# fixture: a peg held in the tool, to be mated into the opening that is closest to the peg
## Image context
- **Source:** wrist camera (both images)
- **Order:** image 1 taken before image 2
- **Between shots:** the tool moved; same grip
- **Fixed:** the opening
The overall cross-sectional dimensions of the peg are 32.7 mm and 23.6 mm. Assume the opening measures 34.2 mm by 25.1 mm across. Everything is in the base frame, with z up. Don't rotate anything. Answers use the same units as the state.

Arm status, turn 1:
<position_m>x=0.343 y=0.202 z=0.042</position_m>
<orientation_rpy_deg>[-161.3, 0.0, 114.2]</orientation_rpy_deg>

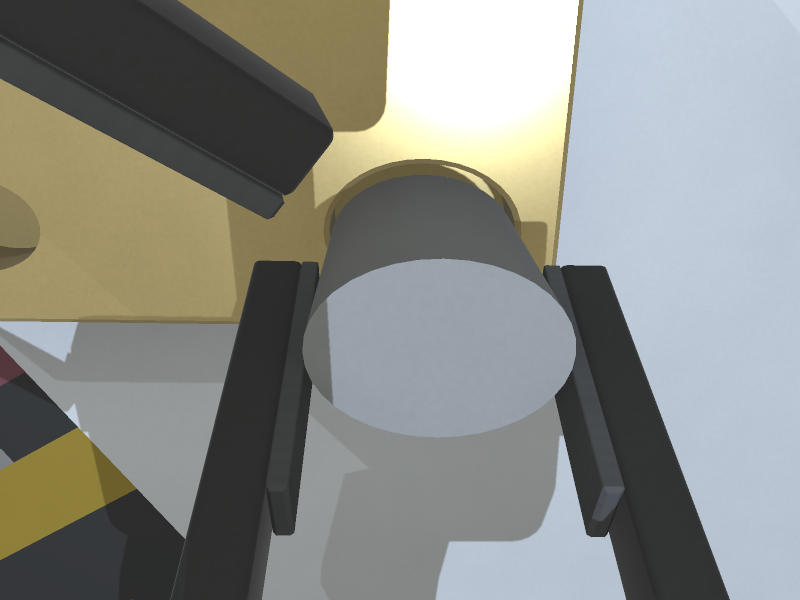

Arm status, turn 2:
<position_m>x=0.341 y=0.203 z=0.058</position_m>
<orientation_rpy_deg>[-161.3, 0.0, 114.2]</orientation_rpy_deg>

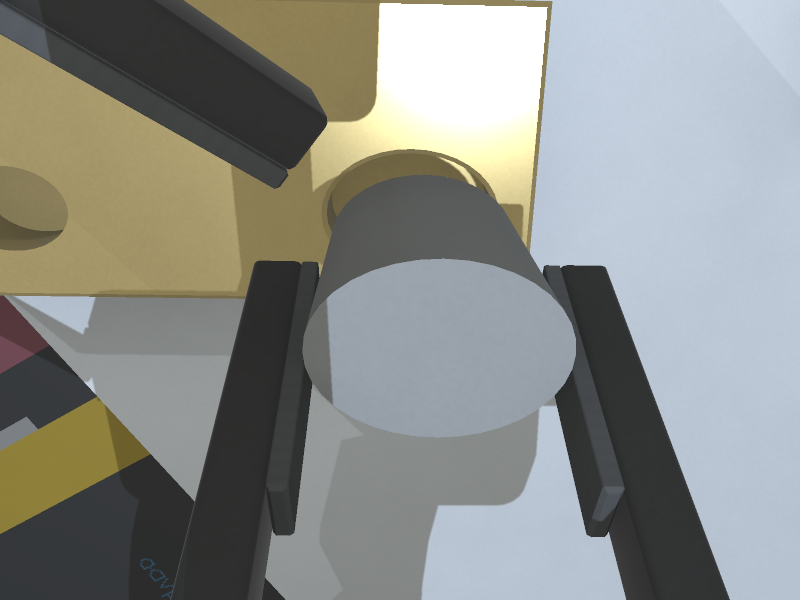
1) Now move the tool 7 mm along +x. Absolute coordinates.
x=0.348 y=0.203 z=0.058
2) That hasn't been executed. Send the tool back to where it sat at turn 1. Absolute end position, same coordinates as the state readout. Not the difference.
x=0.343 y=0.202 z=0.042
